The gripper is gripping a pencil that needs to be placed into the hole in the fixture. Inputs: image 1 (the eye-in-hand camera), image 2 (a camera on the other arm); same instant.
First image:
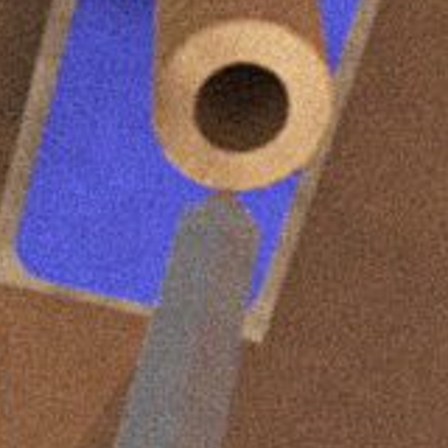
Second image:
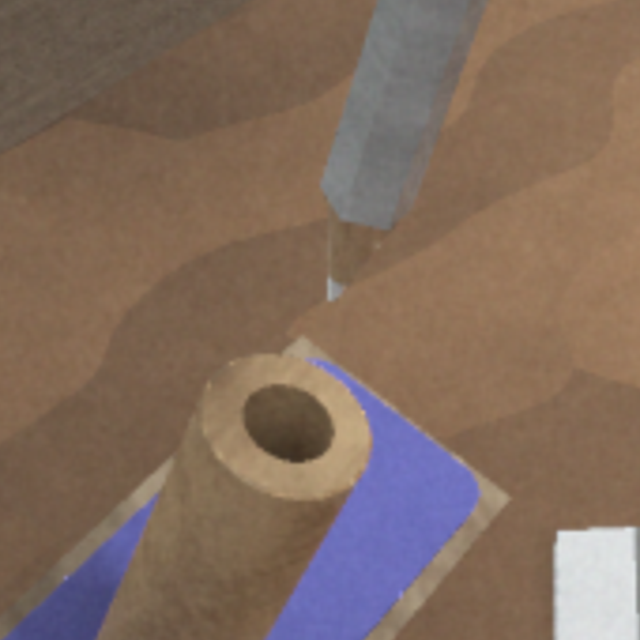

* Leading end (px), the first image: [227, 187]
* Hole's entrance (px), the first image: [241, 108]
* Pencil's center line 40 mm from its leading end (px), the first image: [186, 363]
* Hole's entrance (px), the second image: [288, 423]
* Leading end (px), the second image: [332, 298]
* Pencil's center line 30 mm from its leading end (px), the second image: [417, 46]
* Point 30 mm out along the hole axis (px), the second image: [384, 234]
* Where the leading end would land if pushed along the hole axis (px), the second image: [272, 418]
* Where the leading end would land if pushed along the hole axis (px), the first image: [224, 112]
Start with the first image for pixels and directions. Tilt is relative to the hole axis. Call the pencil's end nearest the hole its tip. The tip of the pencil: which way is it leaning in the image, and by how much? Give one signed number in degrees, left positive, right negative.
-5.3°
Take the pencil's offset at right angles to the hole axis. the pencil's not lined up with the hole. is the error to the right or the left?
to the left
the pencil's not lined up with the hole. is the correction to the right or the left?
to the right
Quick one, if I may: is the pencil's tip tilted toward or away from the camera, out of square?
Away
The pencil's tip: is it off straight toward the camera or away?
Away, by 3.0°.
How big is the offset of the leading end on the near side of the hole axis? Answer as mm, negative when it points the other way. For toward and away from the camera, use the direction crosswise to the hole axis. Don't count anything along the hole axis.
-0.3
